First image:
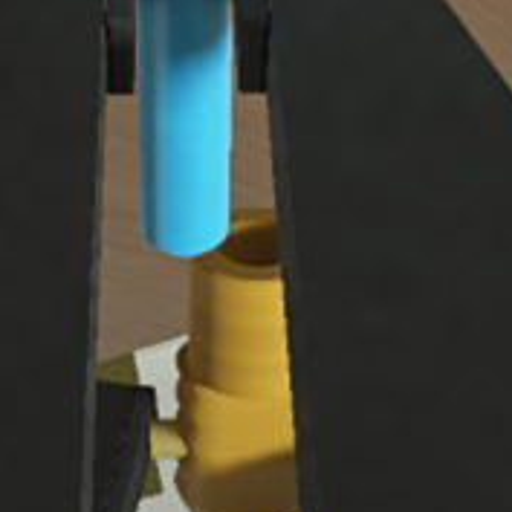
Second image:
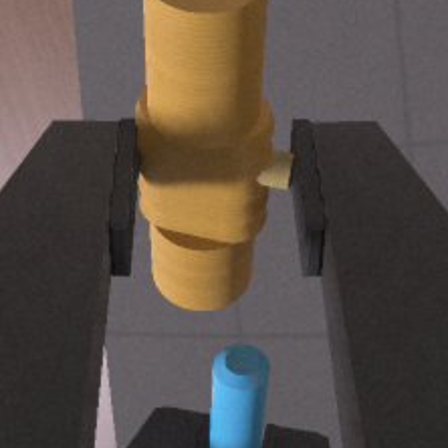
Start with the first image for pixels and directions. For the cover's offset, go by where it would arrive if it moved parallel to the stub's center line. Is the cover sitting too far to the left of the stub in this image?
No
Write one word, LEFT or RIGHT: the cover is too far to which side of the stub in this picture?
RIGHT
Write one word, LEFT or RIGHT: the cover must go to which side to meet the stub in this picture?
LEFT
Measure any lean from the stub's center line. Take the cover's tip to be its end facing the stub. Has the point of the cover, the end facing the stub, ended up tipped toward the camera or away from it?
Away from it
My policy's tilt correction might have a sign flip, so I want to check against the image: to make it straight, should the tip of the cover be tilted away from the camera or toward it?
The tip should be tilted toward the camera.
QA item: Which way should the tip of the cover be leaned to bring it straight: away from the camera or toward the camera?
The tip should be leaned 5° toward the camera.
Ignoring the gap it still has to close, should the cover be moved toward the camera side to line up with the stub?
Yes
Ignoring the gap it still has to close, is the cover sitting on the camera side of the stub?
No
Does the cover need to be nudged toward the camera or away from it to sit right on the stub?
Toward it
